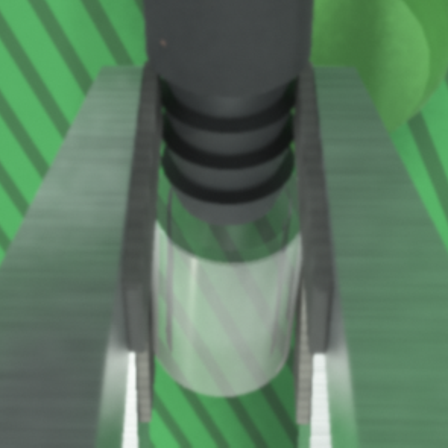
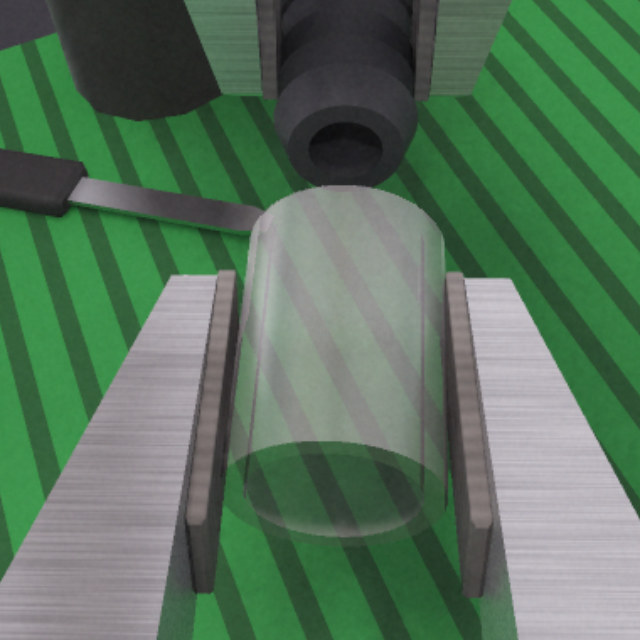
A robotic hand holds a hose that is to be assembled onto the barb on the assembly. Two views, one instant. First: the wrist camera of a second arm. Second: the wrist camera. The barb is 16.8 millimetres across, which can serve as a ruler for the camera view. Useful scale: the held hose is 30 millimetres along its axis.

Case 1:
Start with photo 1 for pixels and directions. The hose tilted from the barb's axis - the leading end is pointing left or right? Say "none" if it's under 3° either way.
none

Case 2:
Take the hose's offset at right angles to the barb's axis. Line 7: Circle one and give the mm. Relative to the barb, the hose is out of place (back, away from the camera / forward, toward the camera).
Back, away from the camera, 6.9 mm

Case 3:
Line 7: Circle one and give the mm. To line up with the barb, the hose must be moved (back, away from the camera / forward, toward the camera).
Forward, toward the camera, 6.9 mm

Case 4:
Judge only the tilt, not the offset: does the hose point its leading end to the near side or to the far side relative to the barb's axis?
Near side

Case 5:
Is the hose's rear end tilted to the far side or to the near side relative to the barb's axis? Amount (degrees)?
5° to the far side
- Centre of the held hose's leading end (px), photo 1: (229, 201)
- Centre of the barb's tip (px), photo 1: (227, 189)
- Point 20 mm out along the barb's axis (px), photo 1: (227, 297)
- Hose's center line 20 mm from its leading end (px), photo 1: (223, 291)
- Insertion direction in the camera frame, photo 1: [-0.01, -0.84, -0.54]
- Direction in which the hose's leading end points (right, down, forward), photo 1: [0.03, -0.79, -0.61]
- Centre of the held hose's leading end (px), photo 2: (347, 247)
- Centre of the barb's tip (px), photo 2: (345, 150)
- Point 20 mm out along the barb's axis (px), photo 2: (345, 282)
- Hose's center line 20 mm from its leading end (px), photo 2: (338, 402)
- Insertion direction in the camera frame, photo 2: [0.02, -0.70, 0.71]
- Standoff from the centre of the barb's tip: 8.6 mm
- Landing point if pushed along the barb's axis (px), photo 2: (347, 194)
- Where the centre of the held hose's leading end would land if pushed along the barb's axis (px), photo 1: (229, 153)

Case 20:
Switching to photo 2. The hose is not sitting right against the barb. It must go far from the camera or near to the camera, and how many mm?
Near to the camera, by 6.9 mm.

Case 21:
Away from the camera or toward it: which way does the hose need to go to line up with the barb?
toward

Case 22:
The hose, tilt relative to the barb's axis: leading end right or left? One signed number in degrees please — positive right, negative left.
+2

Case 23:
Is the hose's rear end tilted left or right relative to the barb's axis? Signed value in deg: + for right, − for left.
-2
